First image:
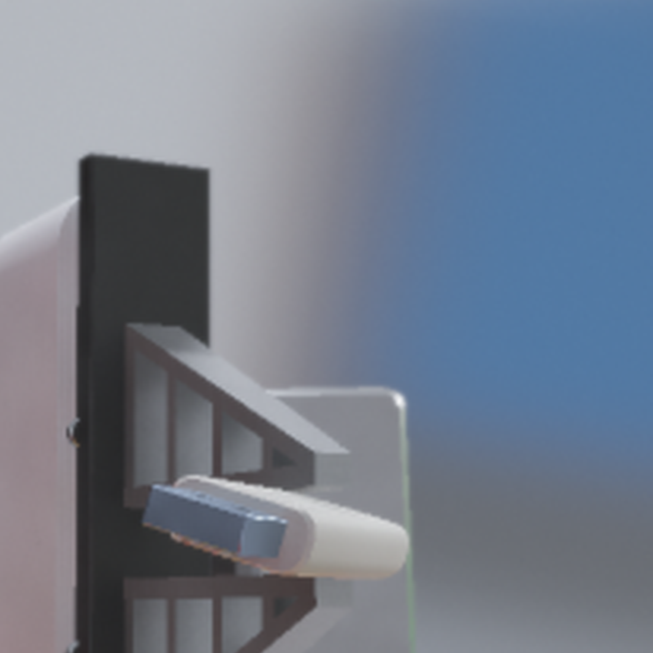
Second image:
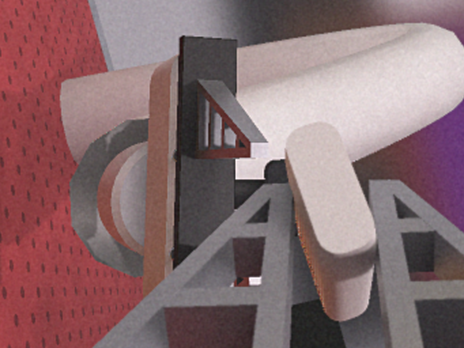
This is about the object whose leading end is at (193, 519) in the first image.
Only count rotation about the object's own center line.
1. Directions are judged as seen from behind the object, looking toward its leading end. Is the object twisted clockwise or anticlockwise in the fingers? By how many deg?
18 degrees anticlockwise

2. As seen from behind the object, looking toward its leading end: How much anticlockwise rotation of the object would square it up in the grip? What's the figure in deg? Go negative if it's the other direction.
-18

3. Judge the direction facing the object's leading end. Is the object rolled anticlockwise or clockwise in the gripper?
clockwise

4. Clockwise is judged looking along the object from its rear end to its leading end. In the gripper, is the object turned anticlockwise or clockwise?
anticlockwise

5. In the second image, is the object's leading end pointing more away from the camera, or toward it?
away
